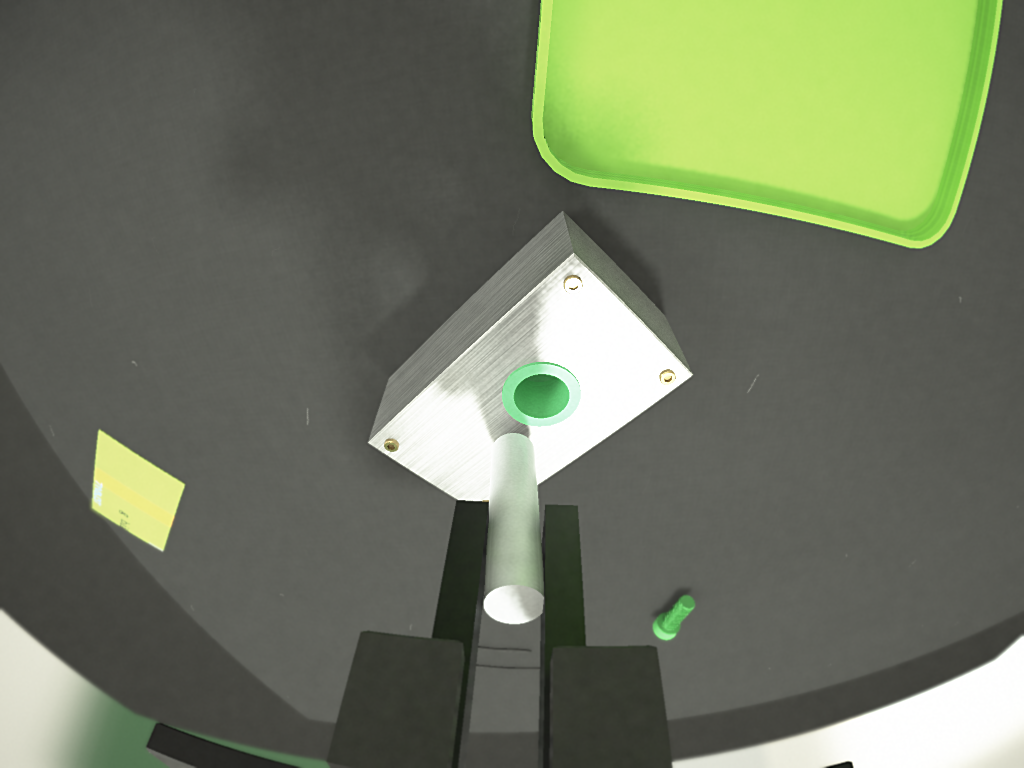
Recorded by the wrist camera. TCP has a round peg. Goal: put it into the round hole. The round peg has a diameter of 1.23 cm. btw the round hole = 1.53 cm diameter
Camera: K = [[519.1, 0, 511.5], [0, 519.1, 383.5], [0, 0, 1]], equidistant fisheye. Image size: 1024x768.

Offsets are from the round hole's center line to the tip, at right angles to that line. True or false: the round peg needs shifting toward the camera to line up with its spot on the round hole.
True

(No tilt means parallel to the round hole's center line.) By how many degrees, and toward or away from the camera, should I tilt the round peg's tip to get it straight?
10.6 degrees, toward the camera.

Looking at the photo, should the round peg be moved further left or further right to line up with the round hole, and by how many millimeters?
Further right, 8.3 mm
